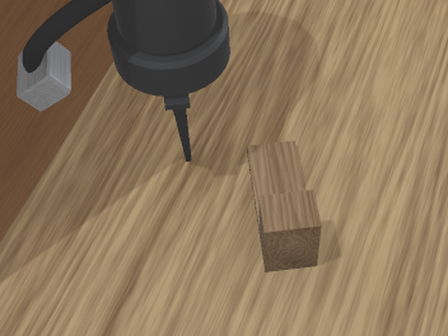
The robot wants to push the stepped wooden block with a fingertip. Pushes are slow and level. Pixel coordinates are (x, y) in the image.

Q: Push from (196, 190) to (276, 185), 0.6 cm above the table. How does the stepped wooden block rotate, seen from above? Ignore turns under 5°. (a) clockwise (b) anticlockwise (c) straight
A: a
